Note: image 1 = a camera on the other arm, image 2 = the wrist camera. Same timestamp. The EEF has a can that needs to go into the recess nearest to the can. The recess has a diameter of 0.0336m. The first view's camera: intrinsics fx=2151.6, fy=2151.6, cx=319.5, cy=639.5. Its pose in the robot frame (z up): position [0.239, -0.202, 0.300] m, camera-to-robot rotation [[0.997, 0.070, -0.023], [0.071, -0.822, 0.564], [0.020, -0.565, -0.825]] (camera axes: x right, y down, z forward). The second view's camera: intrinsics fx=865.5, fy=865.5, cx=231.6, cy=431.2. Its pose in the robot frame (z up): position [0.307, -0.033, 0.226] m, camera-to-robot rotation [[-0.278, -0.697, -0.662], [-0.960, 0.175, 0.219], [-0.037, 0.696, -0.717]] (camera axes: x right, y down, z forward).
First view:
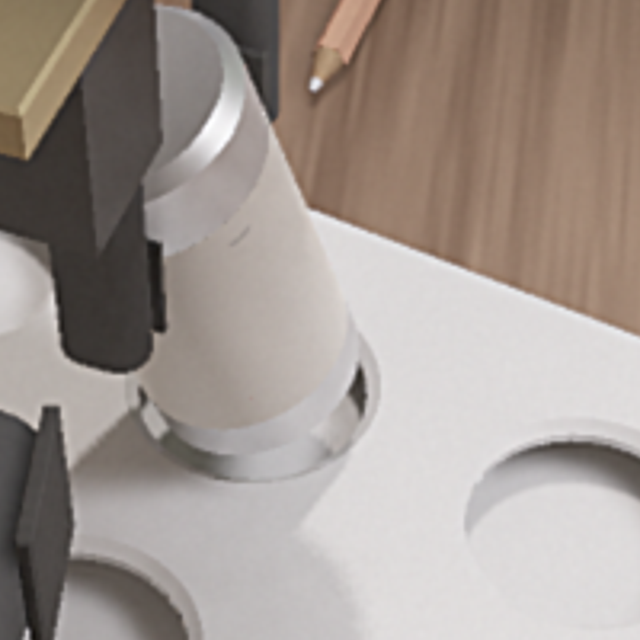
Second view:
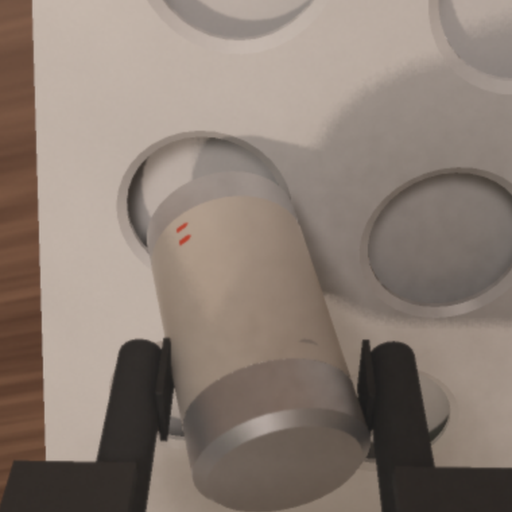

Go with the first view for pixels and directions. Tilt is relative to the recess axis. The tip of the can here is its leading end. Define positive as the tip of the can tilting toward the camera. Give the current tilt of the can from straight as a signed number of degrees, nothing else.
-8
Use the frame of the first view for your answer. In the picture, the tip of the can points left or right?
right
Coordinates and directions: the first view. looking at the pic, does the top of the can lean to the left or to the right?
left
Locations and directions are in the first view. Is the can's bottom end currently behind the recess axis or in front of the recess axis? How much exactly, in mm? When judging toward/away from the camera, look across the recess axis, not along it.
in front, 4 mm
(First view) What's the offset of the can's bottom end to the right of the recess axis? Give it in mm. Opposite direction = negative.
1
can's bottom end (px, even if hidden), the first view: (257, 368)
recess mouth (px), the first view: (253, 382)
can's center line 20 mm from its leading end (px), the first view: (215, 288)
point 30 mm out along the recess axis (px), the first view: (251, 234)
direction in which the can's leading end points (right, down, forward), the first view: [0.26, 0.43, 0.87]
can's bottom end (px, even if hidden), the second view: (219, 225)
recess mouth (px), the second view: (204, 215)
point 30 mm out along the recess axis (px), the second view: (195, 297)
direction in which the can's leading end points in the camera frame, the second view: [-0.19, -0.82, 0.54]
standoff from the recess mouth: 8 mm
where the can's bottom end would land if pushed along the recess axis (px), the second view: (221, 206)
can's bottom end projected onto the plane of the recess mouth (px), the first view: (258, 404)
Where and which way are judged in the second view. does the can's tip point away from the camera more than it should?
no
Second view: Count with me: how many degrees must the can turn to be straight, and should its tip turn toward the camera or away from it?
11 degrees, away from the camera.
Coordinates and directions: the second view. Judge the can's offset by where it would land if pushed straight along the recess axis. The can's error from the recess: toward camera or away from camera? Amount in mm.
Toward camera, 3 mm.
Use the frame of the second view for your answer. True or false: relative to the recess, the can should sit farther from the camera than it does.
True
